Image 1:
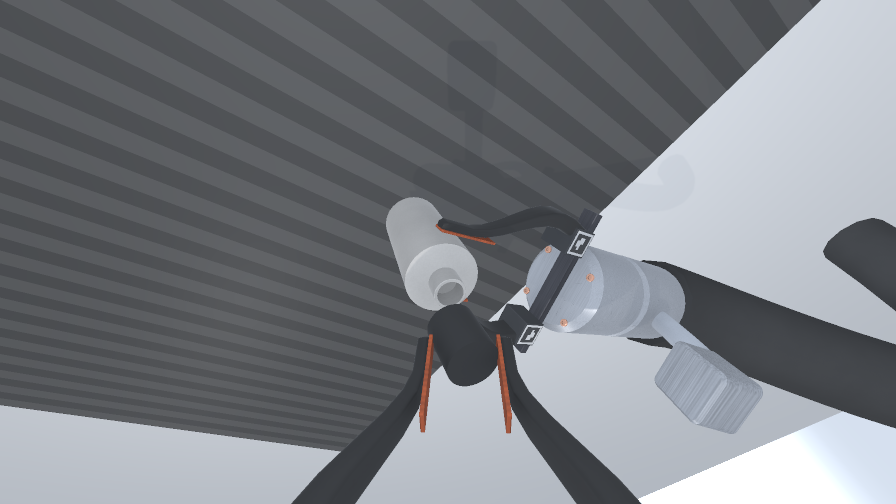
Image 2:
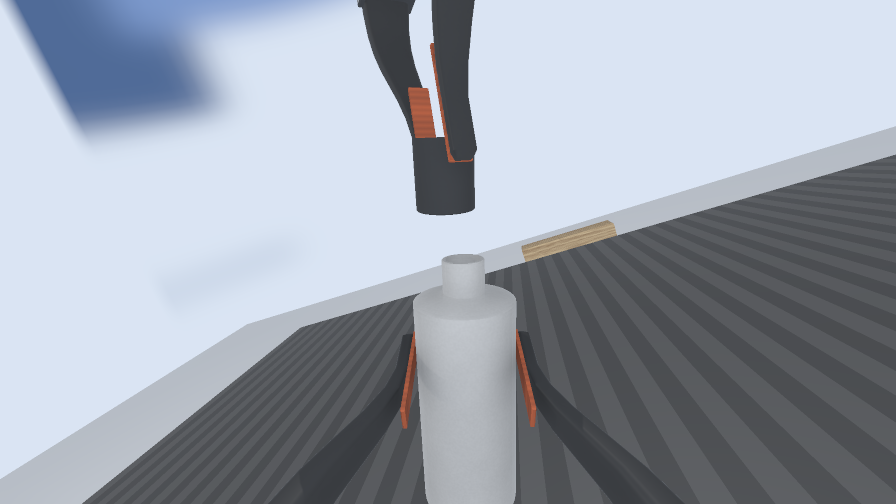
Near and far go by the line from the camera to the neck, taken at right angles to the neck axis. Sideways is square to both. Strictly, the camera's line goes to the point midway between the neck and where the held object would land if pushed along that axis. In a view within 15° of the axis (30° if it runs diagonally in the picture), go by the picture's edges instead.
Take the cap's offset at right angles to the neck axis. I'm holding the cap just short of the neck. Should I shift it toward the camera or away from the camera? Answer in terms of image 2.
I should shift it toward the camera.
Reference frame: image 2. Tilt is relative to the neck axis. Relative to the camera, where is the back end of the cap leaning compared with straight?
Toward the camera
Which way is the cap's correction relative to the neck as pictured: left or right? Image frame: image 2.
Right
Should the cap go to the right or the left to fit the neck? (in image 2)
It should go to the right.
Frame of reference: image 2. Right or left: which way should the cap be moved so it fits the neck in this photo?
right
